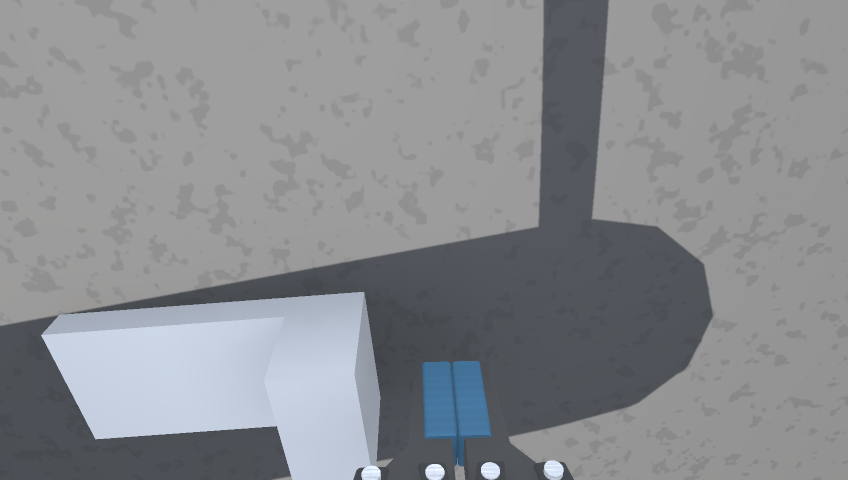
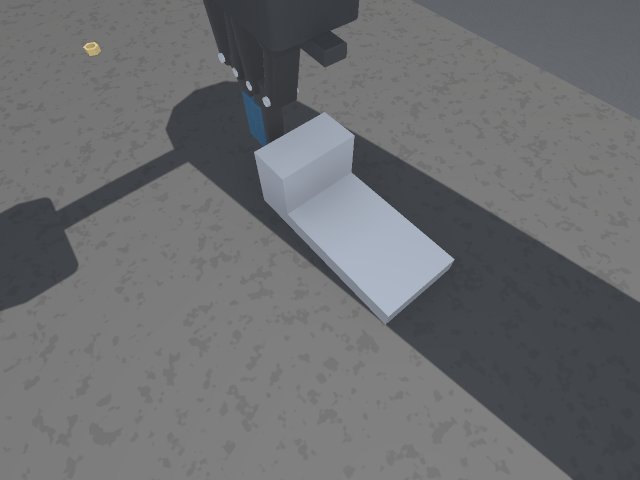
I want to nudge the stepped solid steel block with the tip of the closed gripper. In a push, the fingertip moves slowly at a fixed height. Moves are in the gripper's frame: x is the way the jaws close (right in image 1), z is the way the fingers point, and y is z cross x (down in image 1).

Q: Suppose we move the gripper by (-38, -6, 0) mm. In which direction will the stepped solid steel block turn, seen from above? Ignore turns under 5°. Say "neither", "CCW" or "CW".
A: CCW

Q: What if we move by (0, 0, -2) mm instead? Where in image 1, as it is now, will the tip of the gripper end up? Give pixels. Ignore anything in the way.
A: (451, 380)

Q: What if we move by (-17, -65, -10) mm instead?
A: (384, 198)
